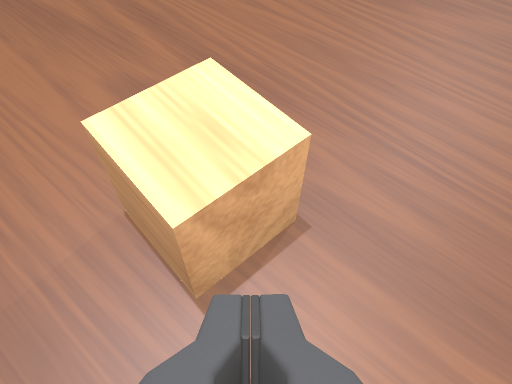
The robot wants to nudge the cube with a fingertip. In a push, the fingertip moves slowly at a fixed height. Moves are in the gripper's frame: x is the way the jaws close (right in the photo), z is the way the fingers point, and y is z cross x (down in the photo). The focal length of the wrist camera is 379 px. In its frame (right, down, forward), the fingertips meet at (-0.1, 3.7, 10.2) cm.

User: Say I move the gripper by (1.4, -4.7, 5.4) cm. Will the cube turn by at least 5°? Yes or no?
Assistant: Yes

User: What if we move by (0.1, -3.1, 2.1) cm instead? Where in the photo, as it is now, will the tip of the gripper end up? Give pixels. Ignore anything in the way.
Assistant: (253, 197)

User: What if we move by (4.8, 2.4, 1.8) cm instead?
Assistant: (394, 359)

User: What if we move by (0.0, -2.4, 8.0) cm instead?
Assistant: (250, 180)

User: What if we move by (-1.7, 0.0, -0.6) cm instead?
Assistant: (183, 341)

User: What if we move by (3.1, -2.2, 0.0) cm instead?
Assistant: (370, 252)

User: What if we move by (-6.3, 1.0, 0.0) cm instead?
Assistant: (21, 360)

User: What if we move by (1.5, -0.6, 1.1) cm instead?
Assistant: (301, 288)
